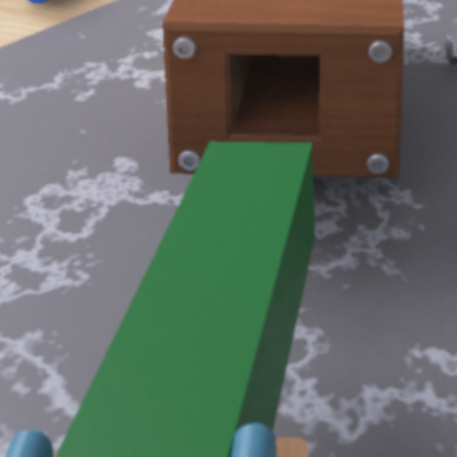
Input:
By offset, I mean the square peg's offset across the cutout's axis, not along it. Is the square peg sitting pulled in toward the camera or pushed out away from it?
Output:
Pulled in toward the camera, 3.8 mm.

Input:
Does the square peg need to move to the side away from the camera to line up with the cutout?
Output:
Yes

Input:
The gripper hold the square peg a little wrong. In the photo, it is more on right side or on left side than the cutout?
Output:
Right side

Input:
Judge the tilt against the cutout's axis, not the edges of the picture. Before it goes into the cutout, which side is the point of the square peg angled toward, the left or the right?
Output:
It's angled toward the right.

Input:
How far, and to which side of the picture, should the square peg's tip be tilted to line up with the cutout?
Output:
4° to the left

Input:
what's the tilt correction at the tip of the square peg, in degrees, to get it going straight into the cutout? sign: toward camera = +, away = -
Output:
+4°

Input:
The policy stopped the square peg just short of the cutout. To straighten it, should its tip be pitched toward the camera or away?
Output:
Its tip should be pitched toward the camera.

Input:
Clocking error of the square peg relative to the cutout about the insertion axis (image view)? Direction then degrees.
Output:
CCW 2 deg

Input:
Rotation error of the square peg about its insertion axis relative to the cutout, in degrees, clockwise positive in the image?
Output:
-2

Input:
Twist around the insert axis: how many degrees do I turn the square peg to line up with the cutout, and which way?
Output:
2°, clockwise
